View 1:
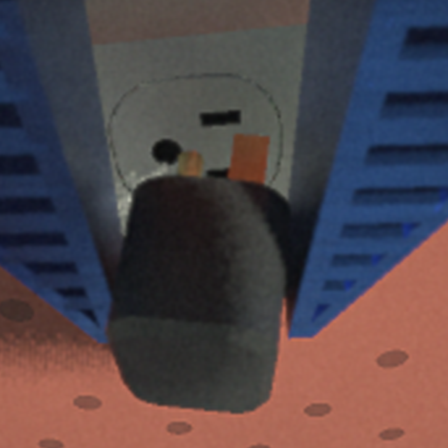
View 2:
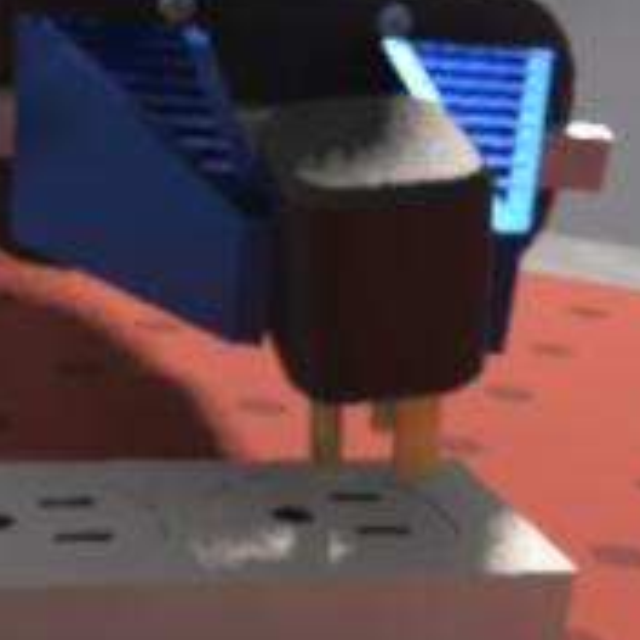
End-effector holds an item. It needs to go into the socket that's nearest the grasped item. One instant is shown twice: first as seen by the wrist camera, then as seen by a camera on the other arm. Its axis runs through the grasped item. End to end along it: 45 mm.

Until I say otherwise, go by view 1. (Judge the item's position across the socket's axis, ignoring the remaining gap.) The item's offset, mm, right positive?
5.0 mm
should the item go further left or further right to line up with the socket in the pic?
further left
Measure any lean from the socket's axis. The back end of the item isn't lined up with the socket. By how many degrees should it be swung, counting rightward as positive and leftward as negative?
+8°
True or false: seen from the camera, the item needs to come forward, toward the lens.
False
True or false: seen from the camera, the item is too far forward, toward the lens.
True
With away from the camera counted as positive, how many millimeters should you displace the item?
3.1 mm
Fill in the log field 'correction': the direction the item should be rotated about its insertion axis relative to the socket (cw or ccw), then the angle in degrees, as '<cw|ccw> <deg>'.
ccw 4
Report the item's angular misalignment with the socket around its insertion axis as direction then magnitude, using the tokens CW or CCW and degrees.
CW 4
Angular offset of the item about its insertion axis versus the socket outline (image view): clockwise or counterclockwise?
clockwise
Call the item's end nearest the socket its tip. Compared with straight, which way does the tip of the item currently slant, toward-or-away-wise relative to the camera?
Toward the camera
